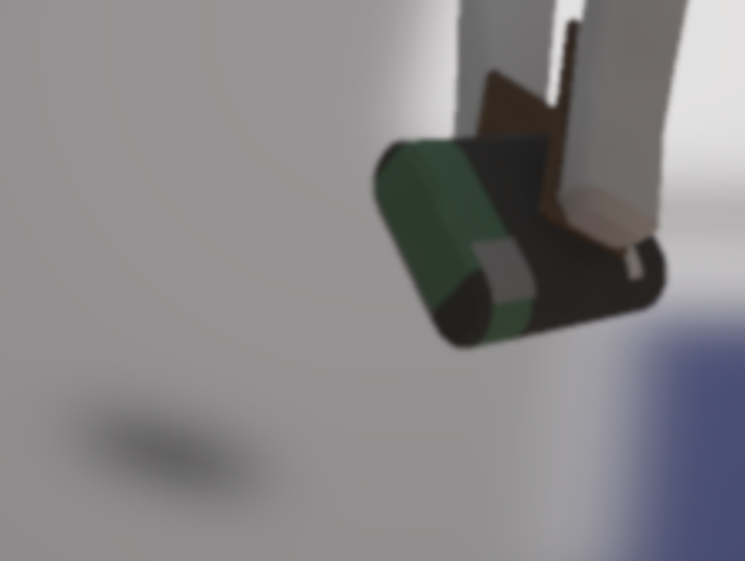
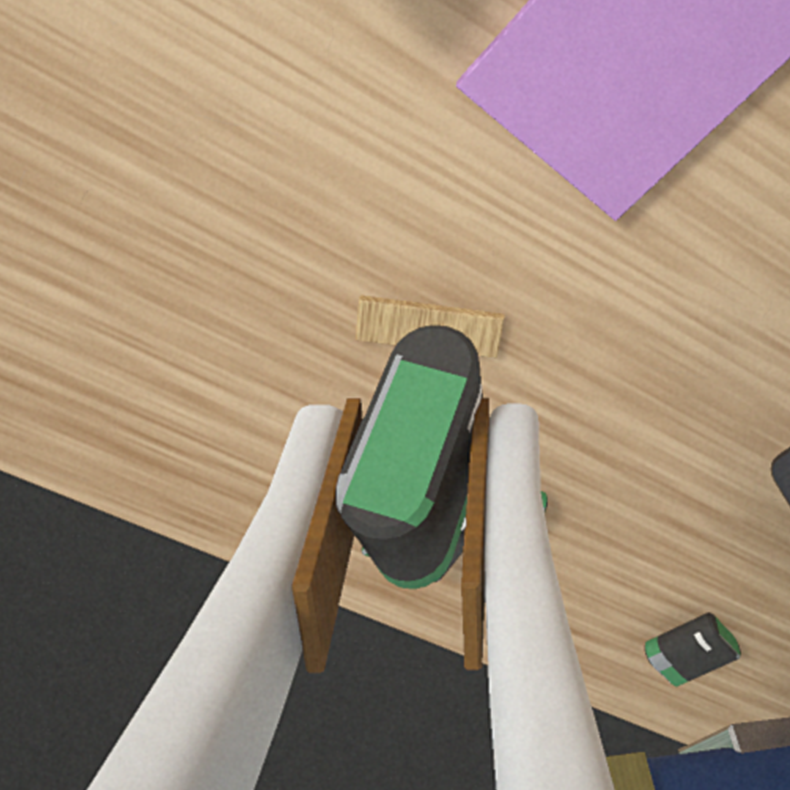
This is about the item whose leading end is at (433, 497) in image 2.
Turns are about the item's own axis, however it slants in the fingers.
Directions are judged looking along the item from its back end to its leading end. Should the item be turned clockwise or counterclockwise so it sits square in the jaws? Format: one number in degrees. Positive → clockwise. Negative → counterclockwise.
-17
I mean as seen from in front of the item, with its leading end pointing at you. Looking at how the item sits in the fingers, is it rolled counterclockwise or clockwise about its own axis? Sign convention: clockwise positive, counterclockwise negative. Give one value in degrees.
-17
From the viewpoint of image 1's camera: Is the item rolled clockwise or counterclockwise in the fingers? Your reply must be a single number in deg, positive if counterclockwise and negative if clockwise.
17
